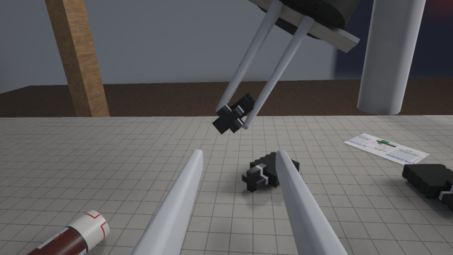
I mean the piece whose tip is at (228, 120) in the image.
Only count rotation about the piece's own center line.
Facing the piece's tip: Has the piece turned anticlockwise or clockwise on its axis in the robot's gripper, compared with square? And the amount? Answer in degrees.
Clockwise, 21.1°
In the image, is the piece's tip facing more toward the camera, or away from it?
Toward
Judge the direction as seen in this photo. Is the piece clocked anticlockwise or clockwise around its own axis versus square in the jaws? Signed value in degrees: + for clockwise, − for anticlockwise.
21.1
